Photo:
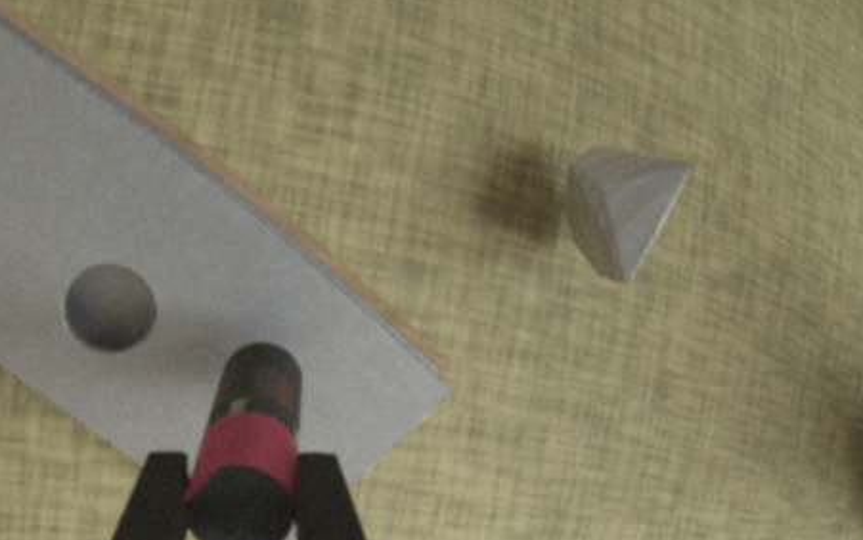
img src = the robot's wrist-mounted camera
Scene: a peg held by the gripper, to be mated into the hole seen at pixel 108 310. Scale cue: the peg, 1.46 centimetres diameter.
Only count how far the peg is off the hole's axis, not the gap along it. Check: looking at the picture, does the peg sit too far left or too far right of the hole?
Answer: Too far right
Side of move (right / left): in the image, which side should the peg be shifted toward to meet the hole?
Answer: Left
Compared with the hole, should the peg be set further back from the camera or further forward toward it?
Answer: Further forward
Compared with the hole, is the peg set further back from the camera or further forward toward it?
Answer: Further back
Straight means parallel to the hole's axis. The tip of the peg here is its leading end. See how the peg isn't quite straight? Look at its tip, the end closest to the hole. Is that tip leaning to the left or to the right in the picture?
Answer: Right
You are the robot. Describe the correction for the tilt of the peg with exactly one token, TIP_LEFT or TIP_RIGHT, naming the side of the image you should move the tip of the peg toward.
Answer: TIP_LEFT
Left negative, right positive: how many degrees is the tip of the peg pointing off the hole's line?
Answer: 4.1°
